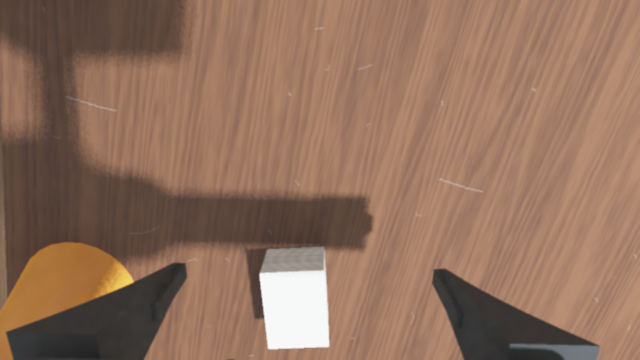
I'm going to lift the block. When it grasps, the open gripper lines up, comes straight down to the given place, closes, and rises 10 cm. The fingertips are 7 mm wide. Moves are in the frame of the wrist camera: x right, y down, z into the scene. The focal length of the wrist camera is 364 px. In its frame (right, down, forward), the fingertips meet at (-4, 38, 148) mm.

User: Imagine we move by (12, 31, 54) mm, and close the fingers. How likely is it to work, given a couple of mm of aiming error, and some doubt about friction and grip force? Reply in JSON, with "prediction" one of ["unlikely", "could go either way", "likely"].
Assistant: {"prediction": "likely"}

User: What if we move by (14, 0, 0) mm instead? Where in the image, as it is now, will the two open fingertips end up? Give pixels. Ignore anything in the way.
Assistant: (222, 270) and (467, 275)

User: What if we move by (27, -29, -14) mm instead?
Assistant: (246, 201) and (517, 207)

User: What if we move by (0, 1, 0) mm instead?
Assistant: (187, 272) and (432, 277)

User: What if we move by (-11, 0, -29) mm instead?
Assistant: (122, 291) and (426, 298)

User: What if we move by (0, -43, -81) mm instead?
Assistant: (24, 144) and (570, 156)

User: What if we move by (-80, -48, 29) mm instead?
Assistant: (45, 156) and (250, 160)

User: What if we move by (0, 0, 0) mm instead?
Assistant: (187, 270) and (433, 275)

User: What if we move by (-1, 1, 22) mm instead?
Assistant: (201, 259) and (415, 264)
